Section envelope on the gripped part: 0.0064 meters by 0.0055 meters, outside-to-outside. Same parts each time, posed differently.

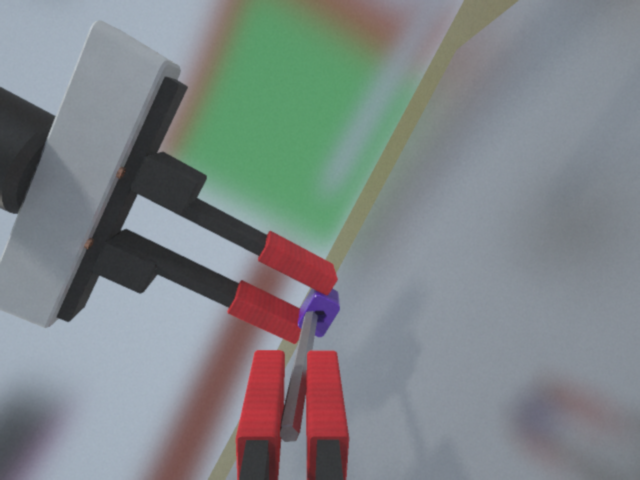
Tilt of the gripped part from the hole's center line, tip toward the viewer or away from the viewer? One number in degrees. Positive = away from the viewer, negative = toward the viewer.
+1

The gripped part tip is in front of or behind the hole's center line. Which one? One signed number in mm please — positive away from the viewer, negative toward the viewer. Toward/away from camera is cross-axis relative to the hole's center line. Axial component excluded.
0
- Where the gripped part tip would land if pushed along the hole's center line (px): [310, 315]
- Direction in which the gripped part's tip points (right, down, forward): [0.06, -0.25, 0.97]
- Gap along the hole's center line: 1 mm

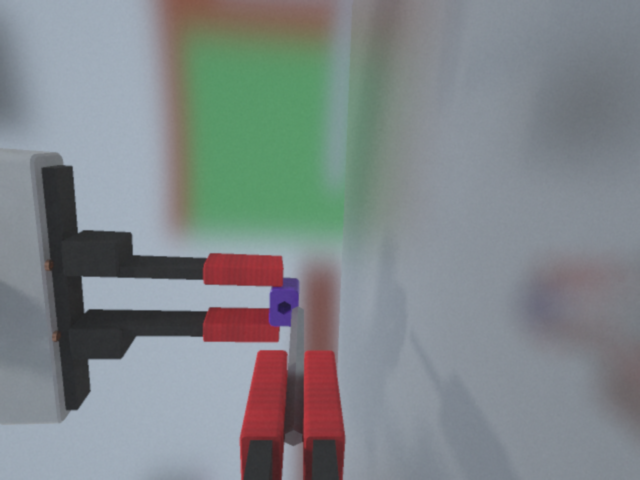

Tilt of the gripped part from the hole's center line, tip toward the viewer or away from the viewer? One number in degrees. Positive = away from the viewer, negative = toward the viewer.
-2

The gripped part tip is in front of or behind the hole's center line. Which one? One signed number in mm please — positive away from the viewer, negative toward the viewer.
-2
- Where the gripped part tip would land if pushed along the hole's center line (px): [298, 305]
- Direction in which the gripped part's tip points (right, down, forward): [-0.04, -0.29, 0.96]
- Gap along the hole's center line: 7 mm

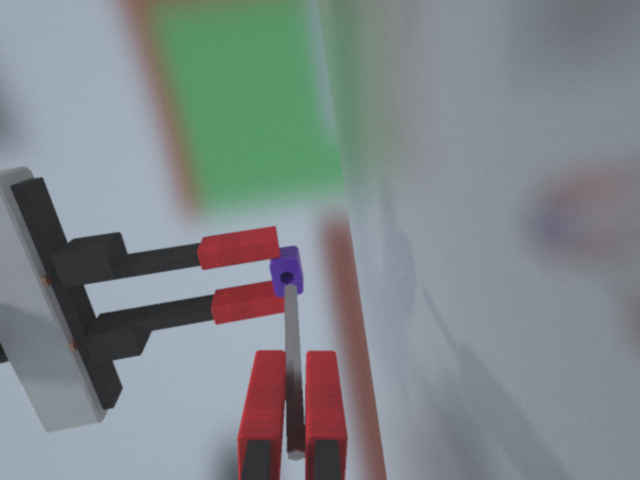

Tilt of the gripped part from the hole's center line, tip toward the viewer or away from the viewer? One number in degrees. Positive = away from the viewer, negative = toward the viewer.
-12

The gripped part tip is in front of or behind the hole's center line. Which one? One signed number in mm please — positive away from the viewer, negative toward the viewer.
0
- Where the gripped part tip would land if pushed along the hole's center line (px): [290, 277]
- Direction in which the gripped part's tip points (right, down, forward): [-0.09, -0.54, 0.83]
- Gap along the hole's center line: 10 mm

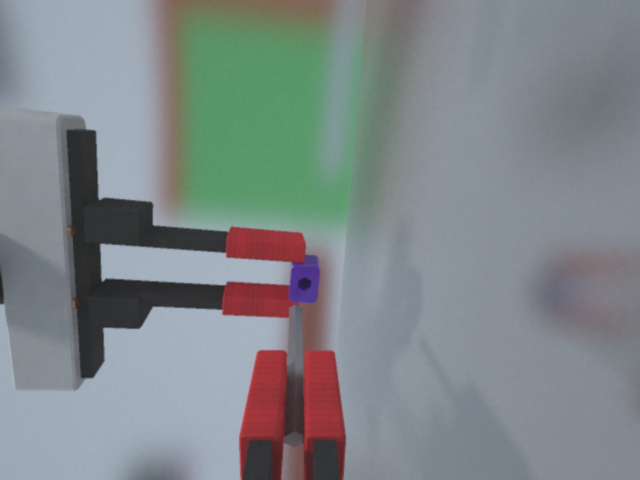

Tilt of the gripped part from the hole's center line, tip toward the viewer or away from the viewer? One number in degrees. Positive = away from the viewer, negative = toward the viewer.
-1

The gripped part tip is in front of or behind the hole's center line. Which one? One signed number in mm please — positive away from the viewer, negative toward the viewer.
+9
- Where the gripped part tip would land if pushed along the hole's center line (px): [296, 300]
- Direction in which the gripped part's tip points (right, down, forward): [-0.06, -0.31, 0.95]
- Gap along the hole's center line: 10 mm

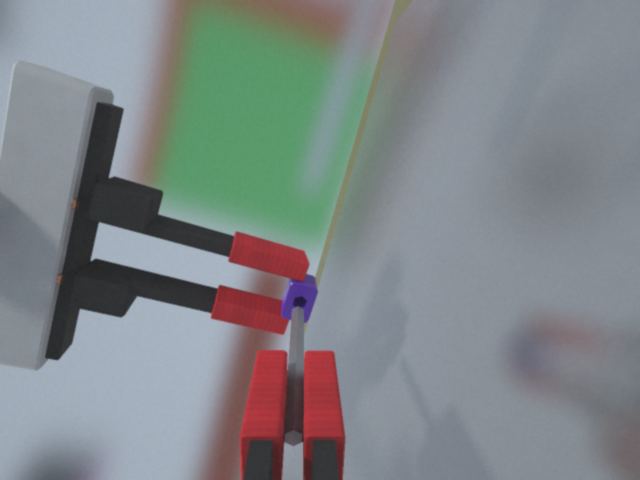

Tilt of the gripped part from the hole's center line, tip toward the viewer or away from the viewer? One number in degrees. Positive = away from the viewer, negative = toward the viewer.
-2

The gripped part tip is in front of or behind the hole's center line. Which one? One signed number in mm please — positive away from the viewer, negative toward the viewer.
+1
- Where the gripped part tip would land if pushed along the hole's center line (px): [297, 305]
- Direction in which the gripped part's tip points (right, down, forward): [-0.04, -0.29, 0.96]
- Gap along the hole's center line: 7 mm

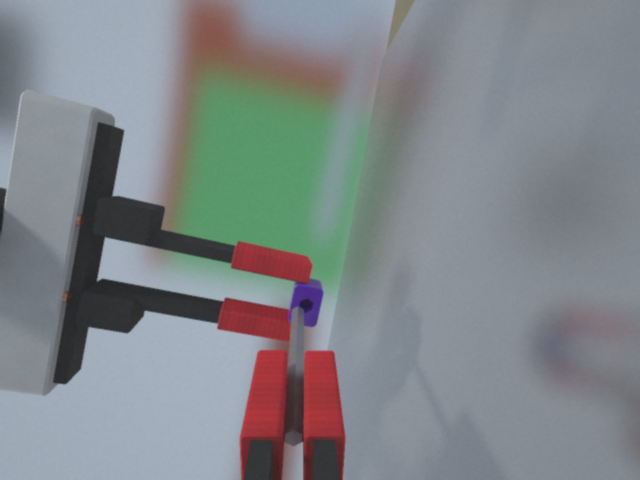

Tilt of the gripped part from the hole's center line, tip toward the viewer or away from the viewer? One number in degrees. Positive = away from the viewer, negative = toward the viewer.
-9

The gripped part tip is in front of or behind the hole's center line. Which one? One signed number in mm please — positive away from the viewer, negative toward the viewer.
+2
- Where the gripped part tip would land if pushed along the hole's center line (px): [298, 310]
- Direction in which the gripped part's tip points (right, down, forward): [-0.04, -0.29, 0.96]
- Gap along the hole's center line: 3 mm

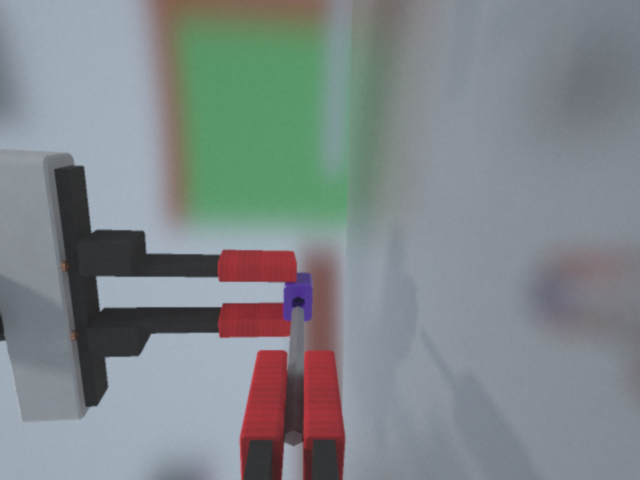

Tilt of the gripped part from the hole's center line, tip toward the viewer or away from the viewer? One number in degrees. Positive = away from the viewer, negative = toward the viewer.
0

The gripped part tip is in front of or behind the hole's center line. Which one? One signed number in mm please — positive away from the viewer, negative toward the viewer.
0
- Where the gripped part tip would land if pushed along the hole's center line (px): [298, 303]
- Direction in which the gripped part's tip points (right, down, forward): [-0.04, -0.29, 0.96]
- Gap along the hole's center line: 9 mm
